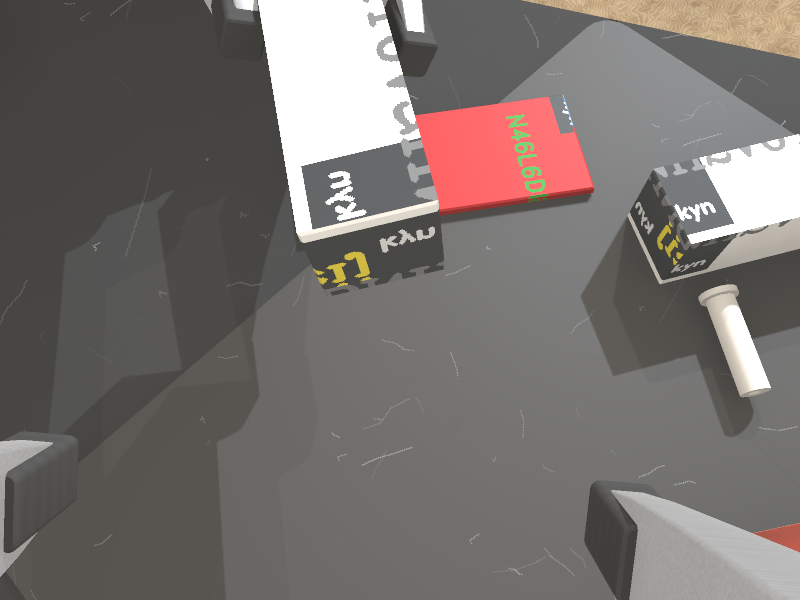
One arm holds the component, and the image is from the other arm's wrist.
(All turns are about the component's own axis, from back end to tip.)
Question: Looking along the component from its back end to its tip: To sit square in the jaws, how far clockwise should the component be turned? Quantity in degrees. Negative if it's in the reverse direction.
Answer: -26.4

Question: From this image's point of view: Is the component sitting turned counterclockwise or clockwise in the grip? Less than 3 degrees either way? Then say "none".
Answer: counterclockwise

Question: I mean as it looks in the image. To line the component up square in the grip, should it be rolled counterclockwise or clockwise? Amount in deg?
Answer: clockwise, 26.4 degrees
